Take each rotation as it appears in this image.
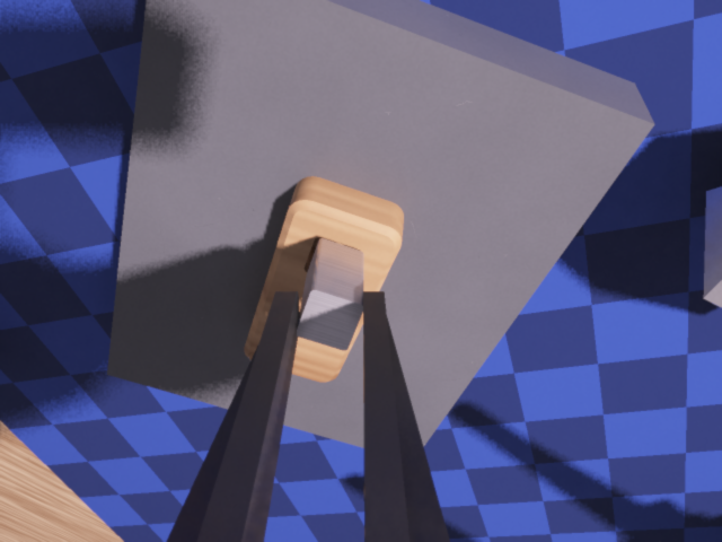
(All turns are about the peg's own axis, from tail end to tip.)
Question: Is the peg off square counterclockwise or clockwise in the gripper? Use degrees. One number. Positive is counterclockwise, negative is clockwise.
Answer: -20
